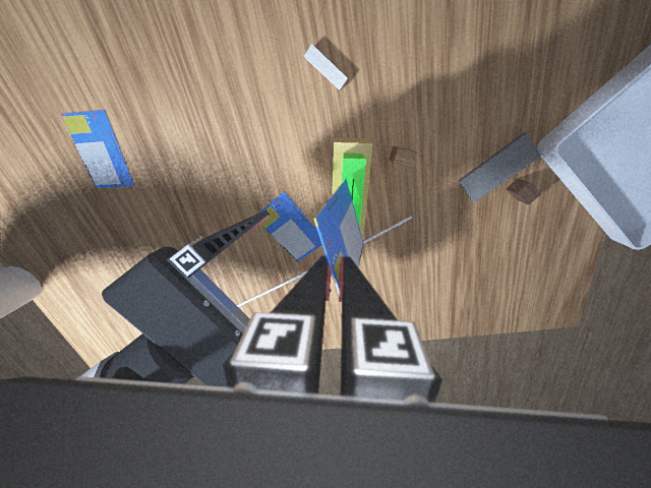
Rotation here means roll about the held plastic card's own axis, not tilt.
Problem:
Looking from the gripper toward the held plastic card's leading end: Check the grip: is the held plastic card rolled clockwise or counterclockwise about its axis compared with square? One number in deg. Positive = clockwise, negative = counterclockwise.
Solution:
-19
